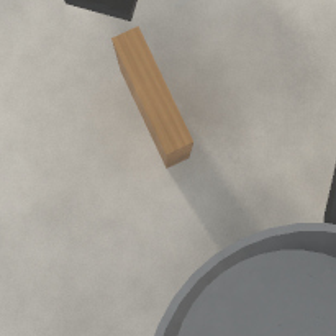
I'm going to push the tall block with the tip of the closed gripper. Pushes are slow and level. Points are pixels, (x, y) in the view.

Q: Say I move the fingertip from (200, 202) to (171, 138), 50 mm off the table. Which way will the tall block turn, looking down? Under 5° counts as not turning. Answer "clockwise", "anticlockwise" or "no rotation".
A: no rotation
